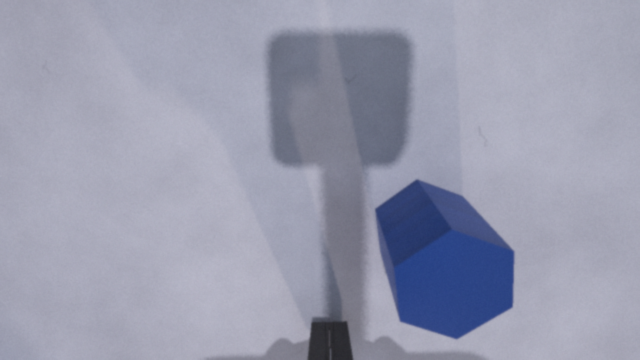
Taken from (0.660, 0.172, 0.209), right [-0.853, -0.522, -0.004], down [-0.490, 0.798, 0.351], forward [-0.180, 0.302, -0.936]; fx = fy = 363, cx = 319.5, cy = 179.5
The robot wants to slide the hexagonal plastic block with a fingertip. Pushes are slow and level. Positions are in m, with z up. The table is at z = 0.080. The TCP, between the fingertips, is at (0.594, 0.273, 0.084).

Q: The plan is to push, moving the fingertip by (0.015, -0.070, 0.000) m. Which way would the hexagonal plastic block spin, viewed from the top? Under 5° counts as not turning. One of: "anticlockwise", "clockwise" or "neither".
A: clockwise

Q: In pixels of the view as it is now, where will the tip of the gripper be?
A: (395, 194)

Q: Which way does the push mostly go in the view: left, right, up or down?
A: up

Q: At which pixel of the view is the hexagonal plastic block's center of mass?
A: (434, 251)

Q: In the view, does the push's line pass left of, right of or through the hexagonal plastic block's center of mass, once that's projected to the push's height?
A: Left of it
